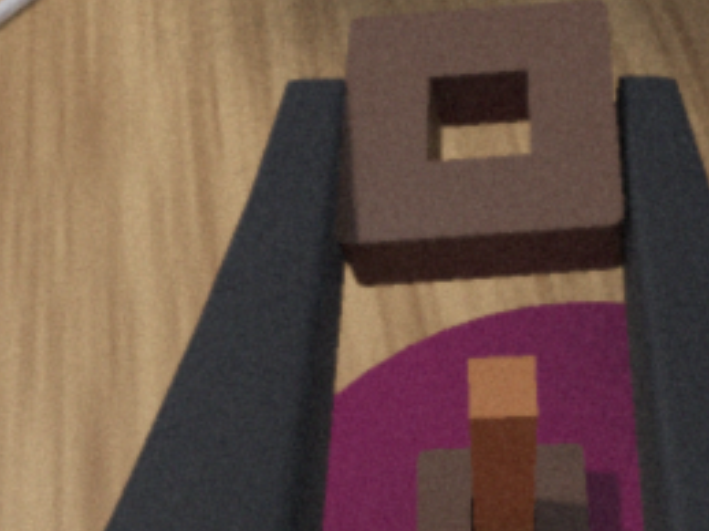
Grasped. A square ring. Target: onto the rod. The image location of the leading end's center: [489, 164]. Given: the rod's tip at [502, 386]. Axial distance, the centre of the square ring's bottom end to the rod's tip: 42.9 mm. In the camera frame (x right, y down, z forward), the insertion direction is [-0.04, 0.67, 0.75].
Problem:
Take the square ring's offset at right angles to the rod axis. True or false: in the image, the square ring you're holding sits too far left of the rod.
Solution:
True
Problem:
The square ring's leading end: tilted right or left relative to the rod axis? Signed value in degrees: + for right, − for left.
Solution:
6
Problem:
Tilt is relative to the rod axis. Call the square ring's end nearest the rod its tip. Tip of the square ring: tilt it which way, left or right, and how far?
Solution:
6° to the left
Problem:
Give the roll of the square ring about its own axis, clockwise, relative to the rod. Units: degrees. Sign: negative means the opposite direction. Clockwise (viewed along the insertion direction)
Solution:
1
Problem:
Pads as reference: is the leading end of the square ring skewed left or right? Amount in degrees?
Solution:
6° right
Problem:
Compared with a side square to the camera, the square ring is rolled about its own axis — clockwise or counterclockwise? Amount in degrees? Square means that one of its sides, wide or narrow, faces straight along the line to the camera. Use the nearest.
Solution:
10° clockwise
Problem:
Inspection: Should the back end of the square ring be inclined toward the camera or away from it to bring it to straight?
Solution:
The back end should be inclined 7° away from the camera.
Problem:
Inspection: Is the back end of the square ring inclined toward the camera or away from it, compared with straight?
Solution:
The back end is inclined 7° toward the camera.
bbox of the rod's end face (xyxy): [468, 356, 537, 418]
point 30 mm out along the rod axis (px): [501, 239]
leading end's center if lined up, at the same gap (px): [501, 159]
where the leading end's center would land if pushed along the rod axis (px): [492, 390]
